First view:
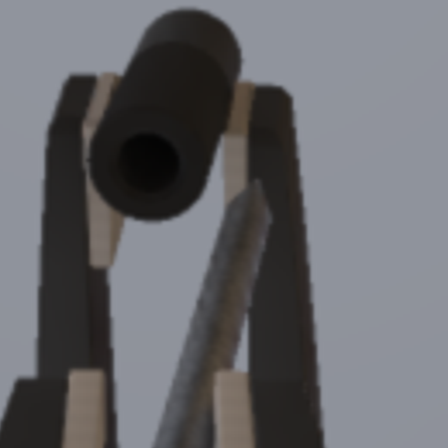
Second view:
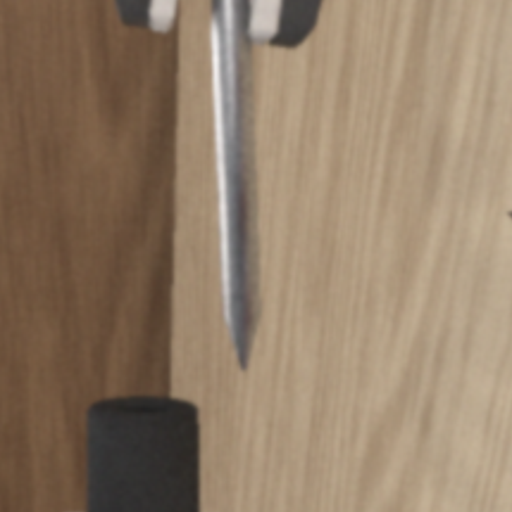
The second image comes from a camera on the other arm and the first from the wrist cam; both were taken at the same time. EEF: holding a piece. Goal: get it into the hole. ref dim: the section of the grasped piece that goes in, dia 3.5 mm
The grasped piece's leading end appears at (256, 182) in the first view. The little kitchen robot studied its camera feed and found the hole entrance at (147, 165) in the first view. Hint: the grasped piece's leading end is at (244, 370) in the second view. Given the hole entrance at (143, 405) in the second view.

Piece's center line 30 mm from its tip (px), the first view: (191, 416)
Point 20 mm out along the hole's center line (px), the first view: (103, 276)
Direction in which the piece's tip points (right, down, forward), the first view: [0.18, -0.27, 0.95]
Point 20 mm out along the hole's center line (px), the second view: (143, 183)
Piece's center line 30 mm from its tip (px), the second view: (232, 39)
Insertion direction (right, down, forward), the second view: [0.00, 1.00, -0.06]
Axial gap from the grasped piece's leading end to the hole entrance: 3.1 mm
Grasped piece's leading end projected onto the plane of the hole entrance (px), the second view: (244, 404)
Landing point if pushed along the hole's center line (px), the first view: (260, 167)
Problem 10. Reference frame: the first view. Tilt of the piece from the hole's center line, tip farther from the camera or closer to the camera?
Closer
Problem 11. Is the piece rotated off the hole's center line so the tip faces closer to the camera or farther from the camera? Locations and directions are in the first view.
Closer
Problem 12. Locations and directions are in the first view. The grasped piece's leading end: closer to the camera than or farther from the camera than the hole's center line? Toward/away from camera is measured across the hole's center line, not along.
Closer
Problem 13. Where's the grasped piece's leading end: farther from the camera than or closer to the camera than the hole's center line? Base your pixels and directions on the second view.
Farther
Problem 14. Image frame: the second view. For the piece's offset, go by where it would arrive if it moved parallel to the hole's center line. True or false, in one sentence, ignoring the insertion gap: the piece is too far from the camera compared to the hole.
True, it is too far from the camera.
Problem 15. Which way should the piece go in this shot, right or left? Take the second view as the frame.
It should go left.
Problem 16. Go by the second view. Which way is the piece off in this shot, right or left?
It's off to the right.
